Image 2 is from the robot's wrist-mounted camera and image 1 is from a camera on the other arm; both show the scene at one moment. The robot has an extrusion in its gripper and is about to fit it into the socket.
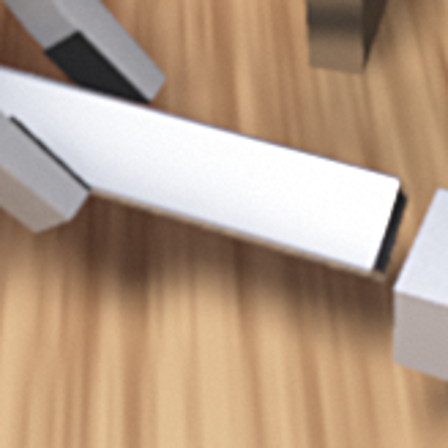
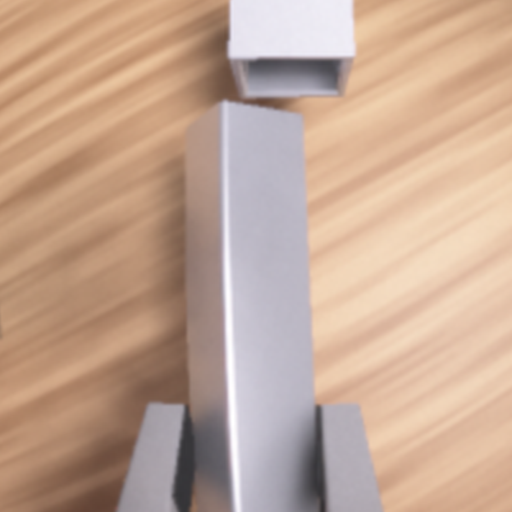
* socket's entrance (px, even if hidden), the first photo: (415, 277)
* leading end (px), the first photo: (391, 231)
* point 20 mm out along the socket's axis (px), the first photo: (319, 248)
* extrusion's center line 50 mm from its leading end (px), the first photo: (166, 166)
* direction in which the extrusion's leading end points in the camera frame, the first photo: [0.93, 0.27, -0.23]
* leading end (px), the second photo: (243, 122)
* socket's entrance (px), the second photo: (292, 78)
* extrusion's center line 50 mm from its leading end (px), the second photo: (248, 356)
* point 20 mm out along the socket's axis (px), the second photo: (293, 168)
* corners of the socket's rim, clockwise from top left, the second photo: (240, 61), (343, 60), (335, 93), (248, 95)
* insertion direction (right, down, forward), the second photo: [-0.02, -0.98, 0.19]
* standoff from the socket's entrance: 9 mm
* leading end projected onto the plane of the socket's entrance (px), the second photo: (243, 84)
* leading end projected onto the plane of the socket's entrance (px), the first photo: (433, 244)

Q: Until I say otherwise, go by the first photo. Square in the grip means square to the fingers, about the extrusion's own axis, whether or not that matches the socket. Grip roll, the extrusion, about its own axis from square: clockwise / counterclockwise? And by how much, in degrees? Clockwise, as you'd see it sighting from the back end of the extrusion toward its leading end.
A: clockwise, 32°

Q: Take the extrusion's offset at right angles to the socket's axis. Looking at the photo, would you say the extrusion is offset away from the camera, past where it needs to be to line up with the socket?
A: Yes

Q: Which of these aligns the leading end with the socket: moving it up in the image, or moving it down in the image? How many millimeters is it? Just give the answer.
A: down, 7 mm

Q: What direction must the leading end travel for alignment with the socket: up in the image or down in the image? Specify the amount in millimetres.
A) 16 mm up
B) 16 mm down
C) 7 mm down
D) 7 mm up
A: C

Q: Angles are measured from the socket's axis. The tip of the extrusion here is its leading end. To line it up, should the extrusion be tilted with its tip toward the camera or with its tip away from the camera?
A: Tilt it 2° with its tip toward the camera.

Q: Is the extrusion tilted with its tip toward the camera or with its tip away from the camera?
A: It's tilted 2° with its tip away from the camera.

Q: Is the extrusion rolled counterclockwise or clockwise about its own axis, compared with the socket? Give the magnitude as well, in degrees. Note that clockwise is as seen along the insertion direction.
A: clockwise, 32°
